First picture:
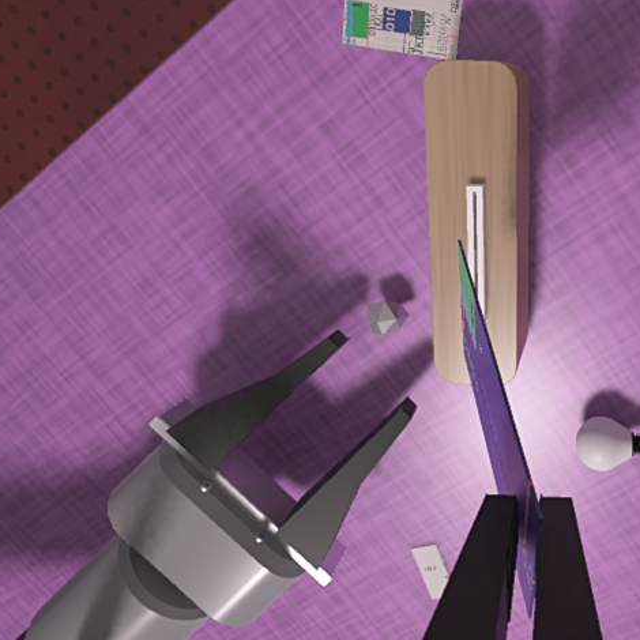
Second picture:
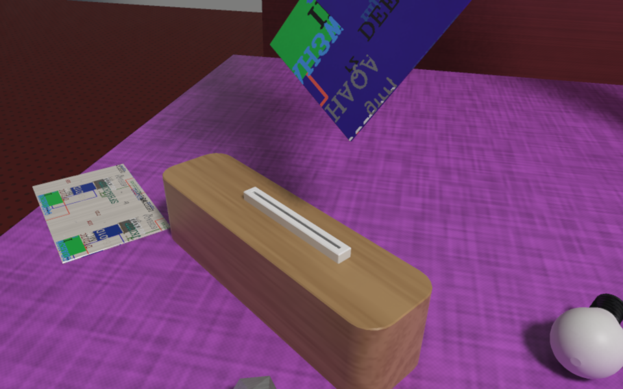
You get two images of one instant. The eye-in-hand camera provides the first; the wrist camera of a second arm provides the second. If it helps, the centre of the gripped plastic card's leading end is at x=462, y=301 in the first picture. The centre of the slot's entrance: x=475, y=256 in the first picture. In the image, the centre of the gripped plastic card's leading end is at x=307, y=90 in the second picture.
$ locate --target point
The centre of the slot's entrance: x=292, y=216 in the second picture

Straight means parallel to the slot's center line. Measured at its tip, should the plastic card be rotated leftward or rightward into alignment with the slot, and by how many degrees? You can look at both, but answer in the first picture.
Rightward, 23°
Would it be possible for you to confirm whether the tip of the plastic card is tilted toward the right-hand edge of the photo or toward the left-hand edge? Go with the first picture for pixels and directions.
It is tilted toward the left-hand edge.
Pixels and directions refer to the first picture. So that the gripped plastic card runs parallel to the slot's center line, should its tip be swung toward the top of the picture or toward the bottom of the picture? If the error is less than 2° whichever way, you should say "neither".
Down
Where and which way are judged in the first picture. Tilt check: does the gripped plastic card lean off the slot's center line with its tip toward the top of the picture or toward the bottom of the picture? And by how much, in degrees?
Up, 25°
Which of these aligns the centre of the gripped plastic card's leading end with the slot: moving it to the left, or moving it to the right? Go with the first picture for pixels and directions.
Left
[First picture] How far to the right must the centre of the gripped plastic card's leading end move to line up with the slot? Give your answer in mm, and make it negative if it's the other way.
-7.4
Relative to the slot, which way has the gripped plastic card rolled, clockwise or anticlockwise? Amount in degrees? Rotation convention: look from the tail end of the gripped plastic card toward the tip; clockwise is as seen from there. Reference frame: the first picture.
0°
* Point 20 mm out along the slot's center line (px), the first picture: x=464, y=270
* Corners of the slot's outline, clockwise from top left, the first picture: x=473, y=194, x=476, y=194, x=478, y=314, x=475, y=314
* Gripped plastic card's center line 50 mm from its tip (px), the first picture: x=497, y=433
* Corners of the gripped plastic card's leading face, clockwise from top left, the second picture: x=271, y=47, x=272, y=47, x=348, y=138, x=347, y=138
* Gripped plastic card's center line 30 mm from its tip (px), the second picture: x=359, y=22
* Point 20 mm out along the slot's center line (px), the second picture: x=292, y=174
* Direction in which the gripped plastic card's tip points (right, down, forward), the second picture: [-0.58, 0.68, 0.45]
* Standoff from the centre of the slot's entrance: 52.4 mm
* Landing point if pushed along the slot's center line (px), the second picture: x=306, y=210
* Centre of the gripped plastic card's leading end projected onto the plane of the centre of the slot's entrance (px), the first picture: x=493, y=256
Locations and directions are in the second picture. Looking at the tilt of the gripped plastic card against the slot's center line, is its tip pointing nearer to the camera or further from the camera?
Further
